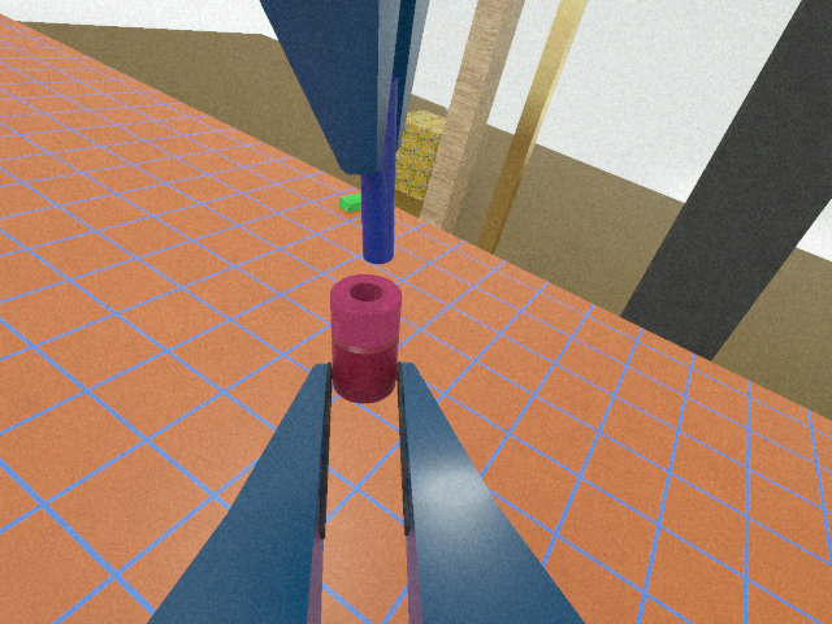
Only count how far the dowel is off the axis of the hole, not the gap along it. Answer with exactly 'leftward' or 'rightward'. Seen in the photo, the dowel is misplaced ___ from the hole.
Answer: rightward

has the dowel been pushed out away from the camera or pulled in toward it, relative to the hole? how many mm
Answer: pushed out away from the camera, 3 mm

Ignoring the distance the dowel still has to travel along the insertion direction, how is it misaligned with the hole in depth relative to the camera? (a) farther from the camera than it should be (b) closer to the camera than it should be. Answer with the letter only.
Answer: a

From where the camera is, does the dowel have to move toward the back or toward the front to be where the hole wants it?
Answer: front

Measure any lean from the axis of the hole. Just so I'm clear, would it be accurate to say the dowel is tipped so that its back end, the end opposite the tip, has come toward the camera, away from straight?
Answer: Yes

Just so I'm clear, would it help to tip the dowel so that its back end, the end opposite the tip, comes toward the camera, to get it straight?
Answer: No

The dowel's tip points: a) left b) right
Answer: b

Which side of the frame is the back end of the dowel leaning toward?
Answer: Left

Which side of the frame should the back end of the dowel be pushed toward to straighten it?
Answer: Right
